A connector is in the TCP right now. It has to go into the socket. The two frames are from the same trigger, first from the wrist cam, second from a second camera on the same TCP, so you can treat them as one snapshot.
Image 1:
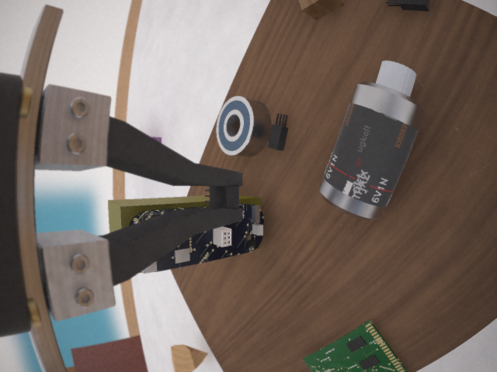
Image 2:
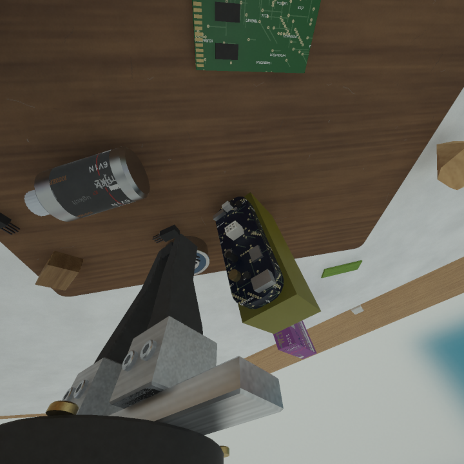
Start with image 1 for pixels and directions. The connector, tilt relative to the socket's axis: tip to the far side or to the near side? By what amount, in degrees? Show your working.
Tip at (208, 195)
20 mm back along its center line: (229, 196)
If it were straight, that would be at (235, 199)
The difference has a component of 5.3 px to the near side
At about 2.04 px/mm, that's 5.3 / 2.04 = 2.6 mm
Its rear end leans asin(2.6 / 20) = 7° that way, so its tip points to the far side
Answer: 7 degrees to the far side
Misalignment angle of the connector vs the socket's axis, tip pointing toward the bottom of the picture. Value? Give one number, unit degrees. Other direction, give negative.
1
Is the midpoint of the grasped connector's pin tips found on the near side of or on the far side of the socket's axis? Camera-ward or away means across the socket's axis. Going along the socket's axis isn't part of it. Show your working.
Image 1: tip at (208, 195), socket at (227, 238)
Image 2: tip at (196, 261), socket at (230, 227)
Let g be the gap along the axis, d the offset away from image 1's camera, and s the offset downward in image 1
s ≈ -18.0 mm
In image 1 it looks -14.2 mm out along the axis: 0.62 g + 0.78 d + 0.08 s = -14.2
In image 2 it looks 28.7 mm across the axis (down is positive): -0.66 d - 0.76 s = 28.7
Solving: g = 8.0 mm, d = -22.8 mm
Answer: near side
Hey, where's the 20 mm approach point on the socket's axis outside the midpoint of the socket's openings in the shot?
(252, 246)
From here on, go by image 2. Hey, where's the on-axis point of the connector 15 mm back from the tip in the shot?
(177, 254)
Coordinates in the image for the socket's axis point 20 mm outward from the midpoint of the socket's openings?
(209, 211)
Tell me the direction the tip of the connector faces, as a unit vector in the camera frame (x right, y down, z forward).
[0.60, 0.37, 0.71]
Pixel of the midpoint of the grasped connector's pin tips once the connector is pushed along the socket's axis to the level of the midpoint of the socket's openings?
(206, 266)
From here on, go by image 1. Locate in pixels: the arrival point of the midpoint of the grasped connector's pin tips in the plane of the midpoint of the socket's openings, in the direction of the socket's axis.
(199, 194)
